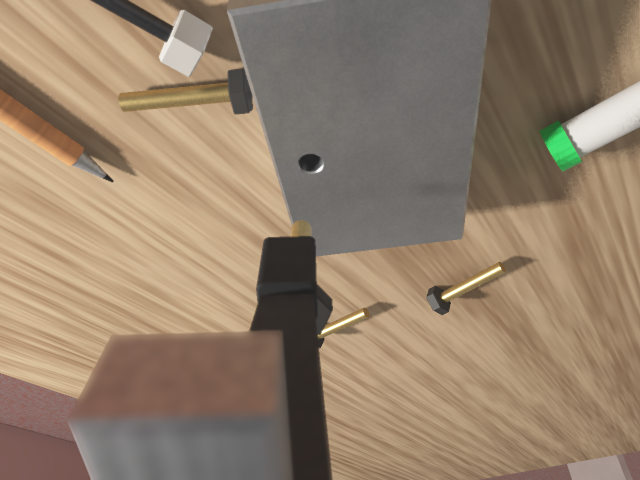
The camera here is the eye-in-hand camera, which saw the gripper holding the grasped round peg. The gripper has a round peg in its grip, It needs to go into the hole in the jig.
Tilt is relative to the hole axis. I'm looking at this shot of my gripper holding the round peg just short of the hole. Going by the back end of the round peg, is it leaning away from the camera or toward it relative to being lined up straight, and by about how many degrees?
Toward the camera, 21°
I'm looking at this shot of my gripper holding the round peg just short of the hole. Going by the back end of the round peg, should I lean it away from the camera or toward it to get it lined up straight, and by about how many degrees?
Away from the camera, 21°
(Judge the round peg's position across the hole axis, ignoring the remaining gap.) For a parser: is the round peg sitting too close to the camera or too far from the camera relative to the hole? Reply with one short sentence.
It is too far from the camera.
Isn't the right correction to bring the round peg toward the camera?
Yes
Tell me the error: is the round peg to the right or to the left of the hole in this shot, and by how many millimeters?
To the left, 3 millimeters
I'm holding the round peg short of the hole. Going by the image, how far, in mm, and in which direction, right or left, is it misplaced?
3 mm, left
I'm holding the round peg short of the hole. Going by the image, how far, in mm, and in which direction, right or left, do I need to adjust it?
3 mm, right
